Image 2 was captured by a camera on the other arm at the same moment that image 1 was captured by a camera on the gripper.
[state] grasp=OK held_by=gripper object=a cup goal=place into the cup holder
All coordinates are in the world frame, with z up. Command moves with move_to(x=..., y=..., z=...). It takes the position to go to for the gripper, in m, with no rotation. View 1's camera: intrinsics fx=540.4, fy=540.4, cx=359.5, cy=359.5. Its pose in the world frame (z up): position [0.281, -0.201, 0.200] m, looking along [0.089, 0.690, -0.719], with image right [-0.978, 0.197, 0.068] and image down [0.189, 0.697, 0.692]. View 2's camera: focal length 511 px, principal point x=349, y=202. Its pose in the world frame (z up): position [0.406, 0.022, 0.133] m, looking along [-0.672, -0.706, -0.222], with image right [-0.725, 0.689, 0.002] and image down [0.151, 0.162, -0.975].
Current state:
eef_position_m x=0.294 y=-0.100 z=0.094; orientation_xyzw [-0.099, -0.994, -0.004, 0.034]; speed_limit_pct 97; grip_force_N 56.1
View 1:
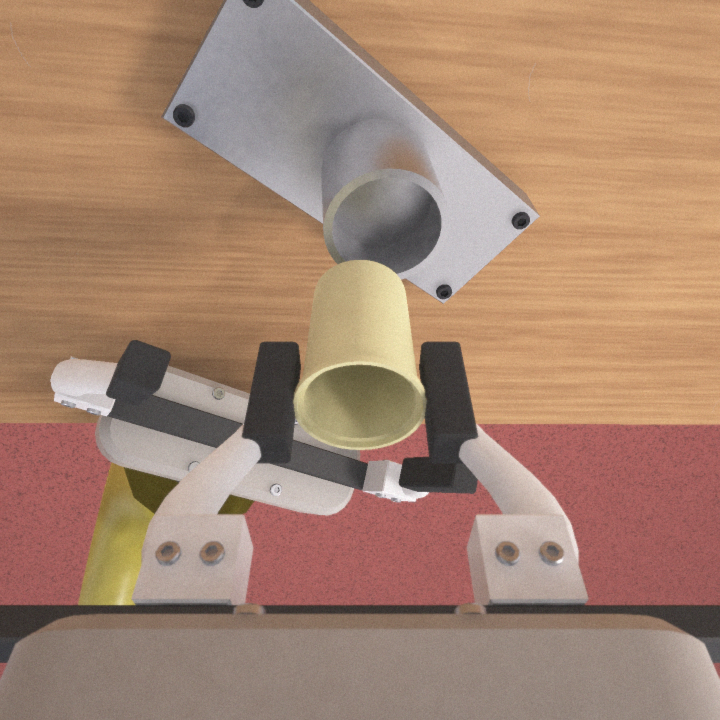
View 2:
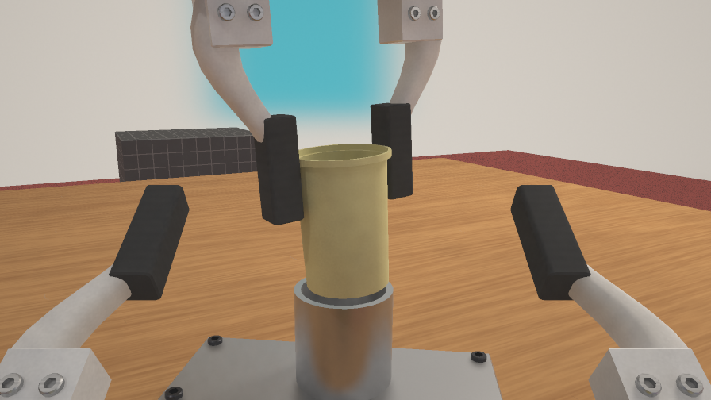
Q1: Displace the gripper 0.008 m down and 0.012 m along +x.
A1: move_to(x=0.306, y=-0.100, z=0.086)
